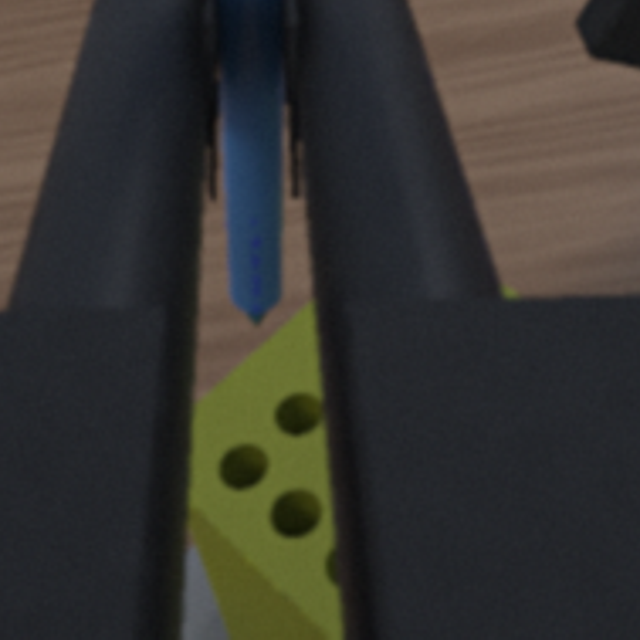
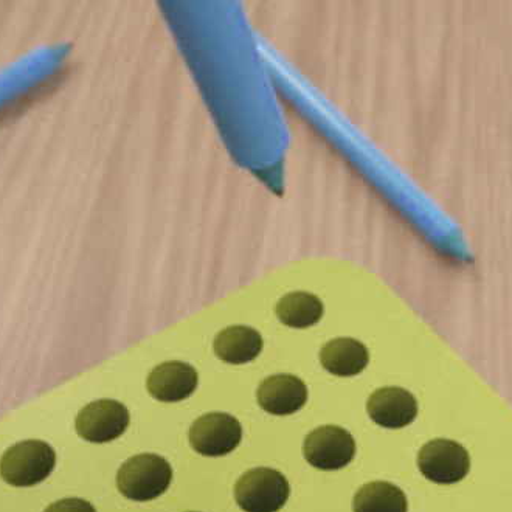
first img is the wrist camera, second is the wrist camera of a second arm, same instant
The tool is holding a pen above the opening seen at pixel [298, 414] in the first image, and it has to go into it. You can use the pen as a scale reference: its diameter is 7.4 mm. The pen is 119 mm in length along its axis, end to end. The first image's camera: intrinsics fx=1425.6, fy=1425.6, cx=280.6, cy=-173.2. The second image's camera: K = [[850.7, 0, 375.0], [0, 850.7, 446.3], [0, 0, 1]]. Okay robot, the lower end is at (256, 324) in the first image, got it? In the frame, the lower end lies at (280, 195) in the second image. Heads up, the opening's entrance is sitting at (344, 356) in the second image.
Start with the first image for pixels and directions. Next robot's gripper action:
Swing the pen's top 8° left and 13° away from the camera, pivoting on its lower end. Move the pen 2.4 mm right and 8.0 mm away from the camera. Then push it straight in.
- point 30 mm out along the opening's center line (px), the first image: (262, 282)
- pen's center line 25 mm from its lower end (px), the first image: (254, 224)
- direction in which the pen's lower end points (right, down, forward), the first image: [0.00, 0.75, 0.67]
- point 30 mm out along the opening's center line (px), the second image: (346, 210)
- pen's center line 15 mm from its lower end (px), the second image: (243, 107)
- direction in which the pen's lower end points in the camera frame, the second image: [0.16, 0.36, 0.92]
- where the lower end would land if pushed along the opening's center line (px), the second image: (291, 349)
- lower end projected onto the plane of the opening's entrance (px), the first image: (296, 462)
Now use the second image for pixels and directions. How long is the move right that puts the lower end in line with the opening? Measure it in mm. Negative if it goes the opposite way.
8.2
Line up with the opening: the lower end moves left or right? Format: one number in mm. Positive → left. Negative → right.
-8.2
